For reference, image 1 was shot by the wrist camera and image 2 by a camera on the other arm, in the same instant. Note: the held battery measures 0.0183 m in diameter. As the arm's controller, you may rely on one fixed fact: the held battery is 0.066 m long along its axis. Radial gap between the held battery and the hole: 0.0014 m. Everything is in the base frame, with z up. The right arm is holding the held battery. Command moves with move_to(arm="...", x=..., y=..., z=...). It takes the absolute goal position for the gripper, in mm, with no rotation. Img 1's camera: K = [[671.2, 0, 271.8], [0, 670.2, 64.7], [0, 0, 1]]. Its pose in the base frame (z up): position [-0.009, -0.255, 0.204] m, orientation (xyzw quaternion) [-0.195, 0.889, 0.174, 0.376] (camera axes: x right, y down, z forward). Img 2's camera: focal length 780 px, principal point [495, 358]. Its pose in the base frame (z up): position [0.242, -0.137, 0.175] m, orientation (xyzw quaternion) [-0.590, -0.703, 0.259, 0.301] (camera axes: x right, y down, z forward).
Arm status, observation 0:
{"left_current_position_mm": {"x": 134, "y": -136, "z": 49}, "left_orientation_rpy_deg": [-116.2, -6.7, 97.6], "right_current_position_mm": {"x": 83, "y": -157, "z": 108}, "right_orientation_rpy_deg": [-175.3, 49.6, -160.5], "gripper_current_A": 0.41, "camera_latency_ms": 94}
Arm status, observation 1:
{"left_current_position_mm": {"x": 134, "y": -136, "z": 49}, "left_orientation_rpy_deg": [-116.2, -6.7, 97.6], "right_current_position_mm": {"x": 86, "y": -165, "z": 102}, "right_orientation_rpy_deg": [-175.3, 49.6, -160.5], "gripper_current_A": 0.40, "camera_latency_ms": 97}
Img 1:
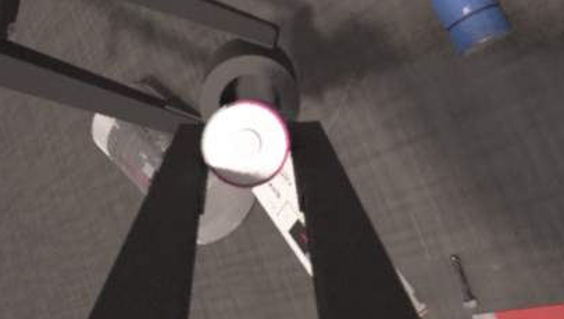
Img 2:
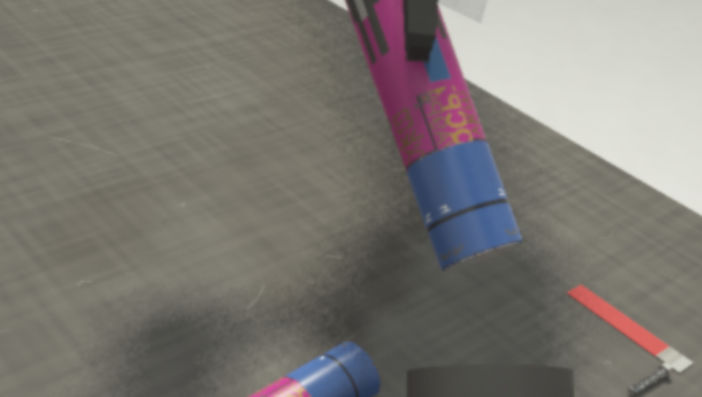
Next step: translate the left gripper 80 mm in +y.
move_to(arm="left", x=134, y=-56, z=49)

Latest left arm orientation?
[-116.2, -6.7, 97.6]
